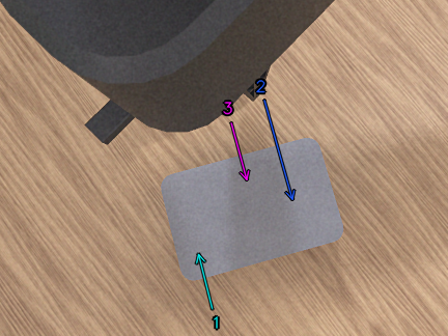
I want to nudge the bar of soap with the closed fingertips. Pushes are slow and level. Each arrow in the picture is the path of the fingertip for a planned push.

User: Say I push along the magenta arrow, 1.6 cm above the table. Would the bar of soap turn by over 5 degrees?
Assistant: No.
